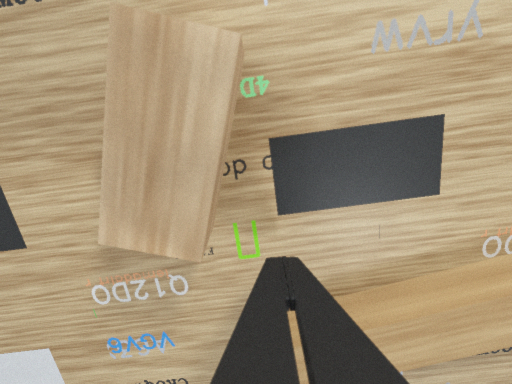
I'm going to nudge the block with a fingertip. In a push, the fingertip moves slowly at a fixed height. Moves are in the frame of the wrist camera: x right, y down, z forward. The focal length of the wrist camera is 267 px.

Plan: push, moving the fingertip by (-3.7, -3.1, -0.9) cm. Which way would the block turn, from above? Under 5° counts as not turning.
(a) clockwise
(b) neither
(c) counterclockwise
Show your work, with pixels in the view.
The push goes from (281, 261) to (186, 187).
In the view, it goes mostly left.
The center of mass is at (175, 144).
The push's line passes below the center of mass.
Pushing left, below the center of mass, turns it clockwise.
Answer: a

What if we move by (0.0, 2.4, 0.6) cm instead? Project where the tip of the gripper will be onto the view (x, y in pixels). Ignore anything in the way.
(280, 312)
